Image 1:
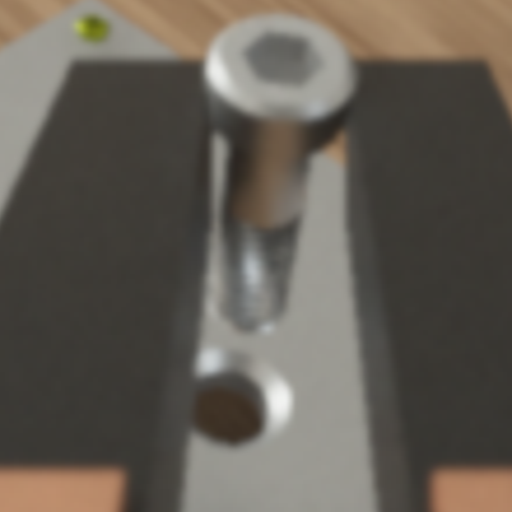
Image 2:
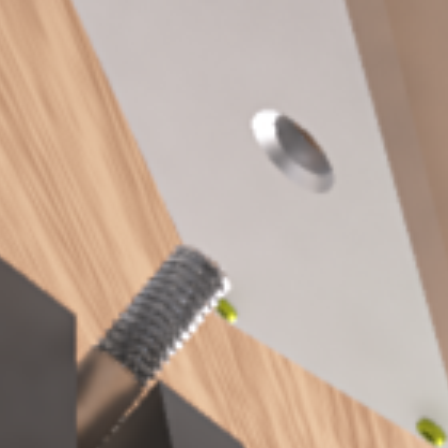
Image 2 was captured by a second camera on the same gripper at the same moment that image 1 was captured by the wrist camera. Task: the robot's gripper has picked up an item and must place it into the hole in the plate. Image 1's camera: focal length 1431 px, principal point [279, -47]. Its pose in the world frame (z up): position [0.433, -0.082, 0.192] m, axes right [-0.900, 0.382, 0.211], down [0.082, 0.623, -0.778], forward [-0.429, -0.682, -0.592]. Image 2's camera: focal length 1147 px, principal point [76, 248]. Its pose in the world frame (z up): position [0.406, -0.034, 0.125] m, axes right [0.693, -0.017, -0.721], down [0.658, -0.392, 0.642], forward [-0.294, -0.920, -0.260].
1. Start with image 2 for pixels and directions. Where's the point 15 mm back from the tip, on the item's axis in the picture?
[122, 363]

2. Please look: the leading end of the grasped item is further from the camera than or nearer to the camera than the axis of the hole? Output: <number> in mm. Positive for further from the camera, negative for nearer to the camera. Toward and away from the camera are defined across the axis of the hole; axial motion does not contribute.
-2.3

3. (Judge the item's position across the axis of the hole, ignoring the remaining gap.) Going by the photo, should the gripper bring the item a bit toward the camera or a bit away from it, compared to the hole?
A bit away from the camera, 2.3 mm.

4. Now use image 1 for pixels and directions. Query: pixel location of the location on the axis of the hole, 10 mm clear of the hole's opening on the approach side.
[250, 341]

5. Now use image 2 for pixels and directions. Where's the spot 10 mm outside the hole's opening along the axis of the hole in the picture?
[237, 204]

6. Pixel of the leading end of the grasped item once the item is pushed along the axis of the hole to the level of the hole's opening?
[314, 162]

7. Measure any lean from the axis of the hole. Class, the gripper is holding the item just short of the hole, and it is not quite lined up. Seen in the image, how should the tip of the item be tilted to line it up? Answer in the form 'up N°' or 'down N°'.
down 7°

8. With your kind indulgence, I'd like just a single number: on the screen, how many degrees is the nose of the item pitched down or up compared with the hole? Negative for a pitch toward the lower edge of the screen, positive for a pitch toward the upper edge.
+7°

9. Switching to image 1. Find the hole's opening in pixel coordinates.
[231, 398]

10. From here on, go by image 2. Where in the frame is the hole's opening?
[293, 152]

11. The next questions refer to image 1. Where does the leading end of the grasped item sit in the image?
[247, 302]

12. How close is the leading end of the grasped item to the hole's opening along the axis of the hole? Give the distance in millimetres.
19.2 mm

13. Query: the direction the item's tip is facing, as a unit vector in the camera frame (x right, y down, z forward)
[-0.10, 0.77, 0.64]

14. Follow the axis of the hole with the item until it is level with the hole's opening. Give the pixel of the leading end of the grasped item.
[211, 417]

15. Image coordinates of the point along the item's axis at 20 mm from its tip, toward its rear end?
[267, 165]

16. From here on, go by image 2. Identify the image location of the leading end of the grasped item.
[203, 266]

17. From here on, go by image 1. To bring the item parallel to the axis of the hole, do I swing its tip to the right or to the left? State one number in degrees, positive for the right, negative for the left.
-5

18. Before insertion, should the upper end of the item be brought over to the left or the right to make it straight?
right
